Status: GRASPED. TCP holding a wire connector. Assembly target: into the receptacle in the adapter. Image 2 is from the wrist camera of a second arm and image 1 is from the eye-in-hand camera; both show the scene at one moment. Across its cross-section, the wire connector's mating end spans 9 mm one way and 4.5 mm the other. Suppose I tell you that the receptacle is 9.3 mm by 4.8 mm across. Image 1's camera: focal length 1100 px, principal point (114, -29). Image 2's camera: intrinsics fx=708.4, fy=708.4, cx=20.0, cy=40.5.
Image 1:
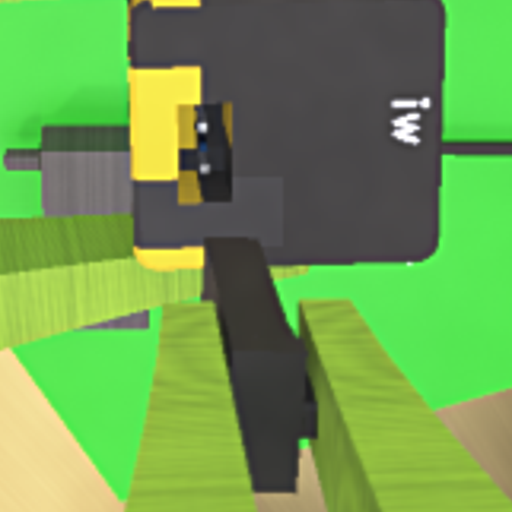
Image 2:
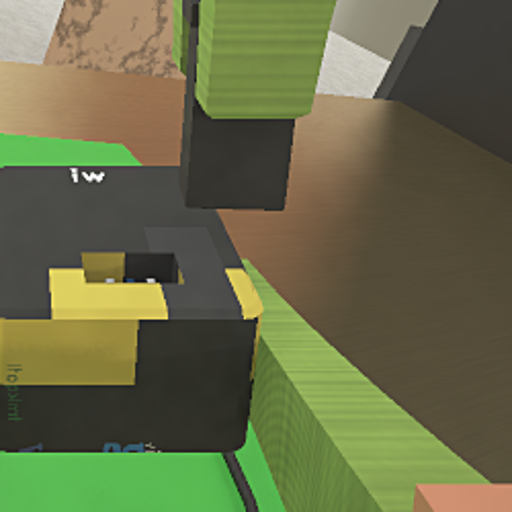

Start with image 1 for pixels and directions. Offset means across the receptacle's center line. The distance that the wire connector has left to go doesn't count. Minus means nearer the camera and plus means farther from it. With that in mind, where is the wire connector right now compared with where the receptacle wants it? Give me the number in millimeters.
+9.3 mm
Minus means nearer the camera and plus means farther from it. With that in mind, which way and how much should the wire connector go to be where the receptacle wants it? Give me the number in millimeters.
-9.3 mm
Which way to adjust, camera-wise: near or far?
Near.
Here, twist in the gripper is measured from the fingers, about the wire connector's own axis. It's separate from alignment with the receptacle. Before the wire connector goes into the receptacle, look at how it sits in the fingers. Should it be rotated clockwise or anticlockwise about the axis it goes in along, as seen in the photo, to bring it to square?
It should be rotated anticlockwise.
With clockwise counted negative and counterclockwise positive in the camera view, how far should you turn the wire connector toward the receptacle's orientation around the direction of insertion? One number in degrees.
+4°
